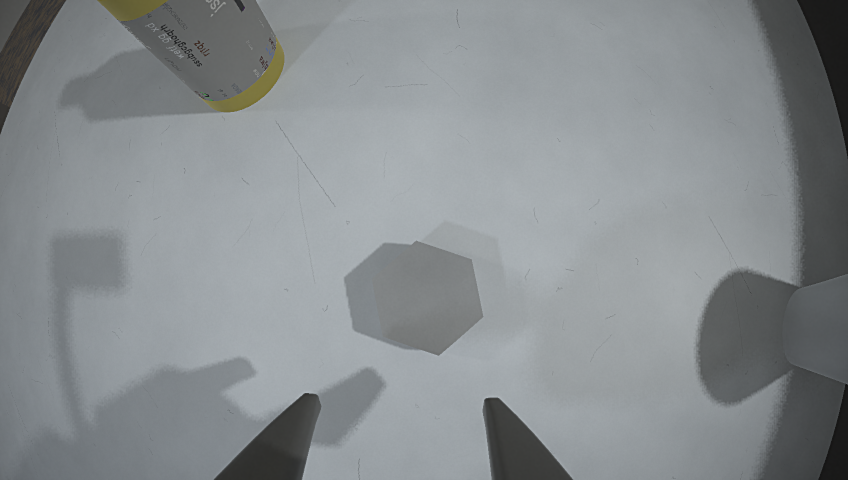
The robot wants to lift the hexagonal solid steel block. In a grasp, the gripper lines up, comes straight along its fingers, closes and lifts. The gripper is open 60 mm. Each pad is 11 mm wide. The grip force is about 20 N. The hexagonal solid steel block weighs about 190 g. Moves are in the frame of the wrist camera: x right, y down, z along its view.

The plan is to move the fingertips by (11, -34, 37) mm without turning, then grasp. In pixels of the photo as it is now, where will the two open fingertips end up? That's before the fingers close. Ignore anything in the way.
(361, 298) and (496, 298)

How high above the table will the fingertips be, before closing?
11 mm

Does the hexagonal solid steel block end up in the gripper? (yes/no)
yes

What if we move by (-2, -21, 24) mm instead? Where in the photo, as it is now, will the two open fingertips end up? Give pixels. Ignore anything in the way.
(326, 332) and (470, 334)
